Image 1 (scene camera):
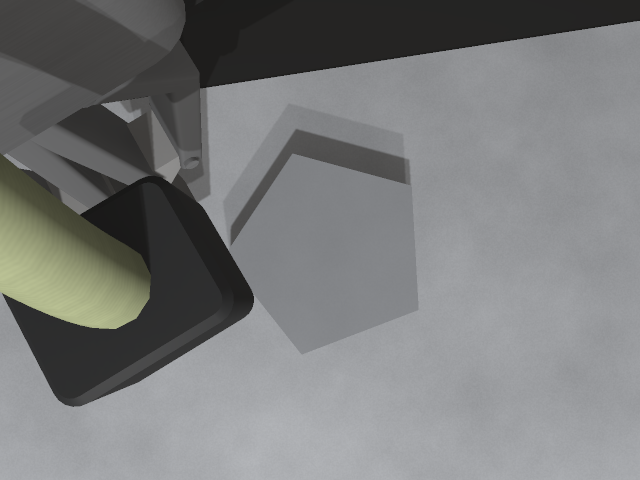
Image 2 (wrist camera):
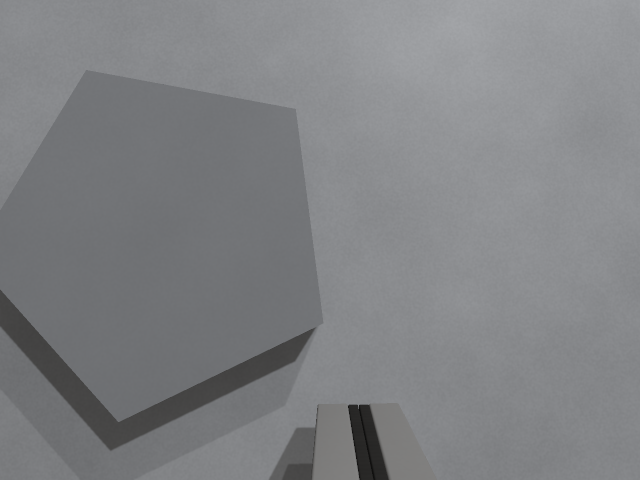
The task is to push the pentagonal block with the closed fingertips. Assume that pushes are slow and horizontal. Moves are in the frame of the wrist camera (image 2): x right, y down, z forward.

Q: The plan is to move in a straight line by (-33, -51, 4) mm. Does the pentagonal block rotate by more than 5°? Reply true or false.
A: true

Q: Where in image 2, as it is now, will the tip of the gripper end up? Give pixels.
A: (224, 231)

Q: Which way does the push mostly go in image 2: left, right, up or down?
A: up

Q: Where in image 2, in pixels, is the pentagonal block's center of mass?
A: (169, 235)

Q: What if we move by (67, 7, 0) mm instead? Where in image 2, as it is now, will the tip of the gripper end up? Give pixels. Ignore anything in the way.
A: (639, 473)
